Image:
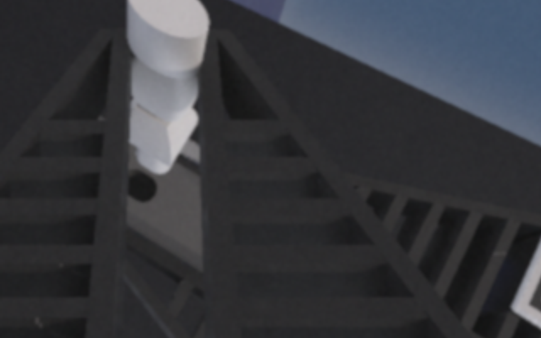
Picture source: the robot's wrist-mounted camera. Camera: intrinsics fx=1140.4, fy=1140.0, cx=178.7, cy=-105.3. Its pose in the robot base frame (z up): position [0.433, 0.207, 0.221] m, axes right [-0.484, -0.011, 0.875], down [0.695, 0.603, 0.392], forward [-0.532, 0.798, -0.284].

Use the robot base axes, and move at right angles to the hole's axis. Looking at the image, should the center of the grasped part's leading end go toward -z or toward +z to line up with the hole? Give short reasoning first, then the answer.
Move to the right ≈ -3.3 mm, along [-0.49, 0.00, 0.87]
Move toward the bottom of the picture ≈ -0.3 mm, along [0.86, 0.21, 0.48]
z: -3.3 × 0.87 + -0.3 × 0.48 = -3.0 mm
=> -z
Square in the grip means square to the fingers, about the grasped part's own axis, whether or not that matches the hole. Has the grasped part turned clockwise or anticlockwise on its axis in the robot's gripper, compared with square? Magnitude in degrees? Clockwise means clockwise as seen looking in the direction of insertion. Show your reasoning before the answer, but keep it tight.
Across its leading end, its midline runs from x=138, y=147 to x=170, y=167
Square in the fingers, that would run from x=135, y=157 to x=173, y=157
So it's rolled about 32° clockwise
=> Clockwise, 32°
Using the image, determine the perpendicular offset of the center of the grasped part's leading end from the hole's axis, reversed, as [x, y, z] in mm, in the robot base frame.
[1.3, -0.1, -3.0]
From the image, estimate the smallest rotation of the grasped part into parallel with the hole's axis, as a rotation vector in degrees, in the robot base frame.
[1, 0, 1]
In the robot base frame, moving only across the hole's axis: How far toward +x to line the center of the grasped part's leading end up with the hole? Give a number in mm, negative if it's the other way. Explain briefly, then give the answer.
Move to the right ≈ -3.3 mm, along [-0.49, 0.00, 0.87]
Move toward the bottom of the picture ≈ -0.3 mm, along [0.86, 0.21, 0.48]
x: -3.3 × -0.49 + -0.3 × 0.86 = 1.4 mm
=> 1.4
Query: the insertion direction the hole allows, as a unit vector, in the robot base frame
[-0.18, 0.98, -0.10]
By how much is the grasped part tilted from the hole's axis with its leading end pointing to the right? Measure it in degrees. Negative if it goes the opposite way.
-2
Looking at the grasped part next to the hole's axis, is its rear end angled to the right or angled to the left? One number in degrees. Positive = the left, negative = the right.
-2
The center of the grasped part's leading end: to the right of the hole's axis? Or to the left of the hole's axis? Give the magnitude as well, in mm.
Right, 3.3 mm
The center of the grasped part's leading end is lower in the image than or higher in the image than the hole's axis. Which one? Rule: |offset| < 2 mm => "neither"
neither
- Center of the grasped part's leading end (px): x=154, y=157
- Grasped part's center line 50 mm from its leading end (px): x=161, y=77
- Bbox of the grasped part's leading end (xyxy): [136, 141, 172, 173]
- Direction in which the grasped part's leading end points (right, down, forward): [-0.04, 0.43, 0.90]
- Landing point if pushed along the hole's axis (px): x=155, y=187
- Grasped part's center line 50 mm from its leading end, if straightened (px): x=151, y=78
